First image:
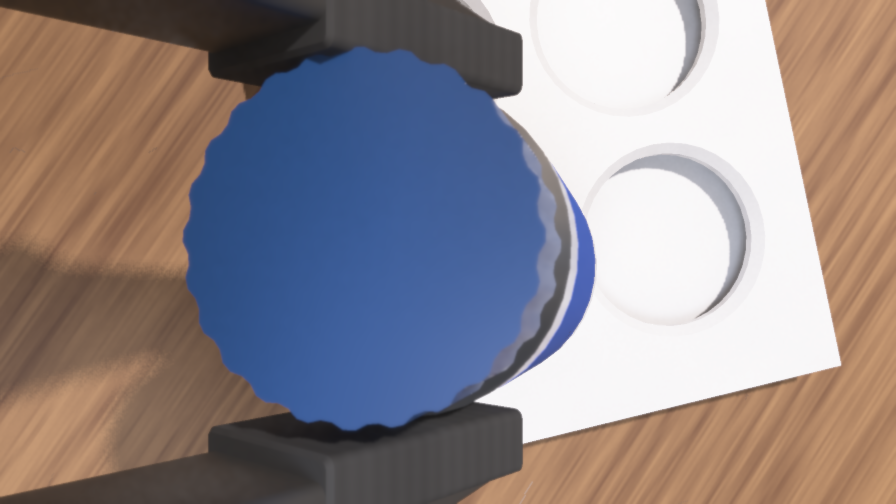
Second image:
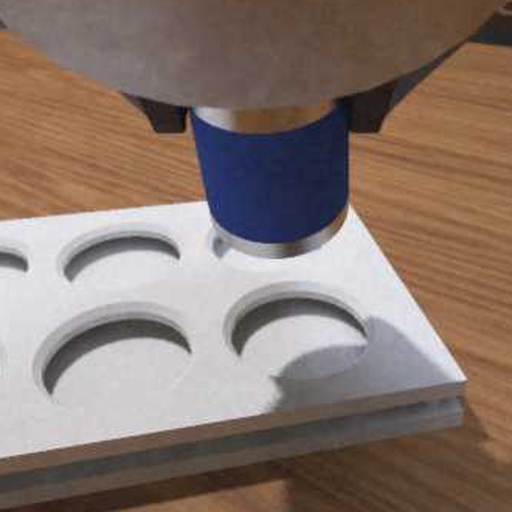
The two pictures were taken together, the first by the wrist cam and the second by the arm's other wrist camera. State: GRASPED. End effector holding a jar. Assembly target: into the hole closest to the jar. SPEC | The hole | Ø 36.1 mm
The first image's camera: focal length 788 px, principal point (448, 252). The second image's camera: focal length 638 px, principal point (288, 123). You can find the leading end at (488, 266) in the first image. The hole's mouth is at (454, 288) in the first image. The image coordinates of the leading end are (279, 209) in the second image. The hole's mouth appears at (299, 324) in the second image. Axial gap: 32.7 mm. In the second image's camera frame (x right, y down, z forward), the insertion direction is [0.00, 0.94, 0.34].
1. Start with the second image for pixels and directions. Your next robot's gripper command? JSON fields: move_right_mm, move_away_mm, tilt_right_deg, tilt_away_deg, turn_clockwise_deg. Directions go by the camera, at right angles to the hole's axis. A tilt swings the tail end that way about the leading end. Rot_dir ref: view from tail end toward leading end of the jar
{"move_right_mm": 5.0, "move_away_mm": -2.2, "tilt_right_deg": 4, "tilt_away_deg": 19, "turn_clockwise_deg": 0}

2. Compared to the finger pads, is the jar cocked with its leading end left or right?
Right
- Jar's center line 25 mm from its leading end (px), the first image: (452, 258)
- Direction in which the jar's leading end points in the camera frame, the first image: [0.24, 0.06, 0.97]
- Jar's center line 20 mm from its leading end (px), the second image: (273, 149)
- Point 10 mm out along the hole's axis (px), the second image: (299, 292)
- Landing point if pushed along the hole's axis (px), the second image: (280, 319)
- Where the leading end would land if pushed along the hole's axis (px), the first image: (465, 263)

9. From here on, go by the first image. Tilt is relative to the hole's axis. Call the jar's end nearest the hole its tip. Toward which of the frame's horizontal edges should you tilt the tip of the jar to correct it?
Toward the top edge

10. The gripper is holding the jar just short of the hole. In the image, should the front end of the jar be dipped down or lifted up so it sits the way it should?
up

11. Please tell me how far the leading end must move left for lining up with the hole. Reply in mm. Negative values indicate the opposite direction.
2.2

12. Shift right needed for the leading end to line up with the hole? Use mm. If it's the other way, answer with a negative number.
-2.2
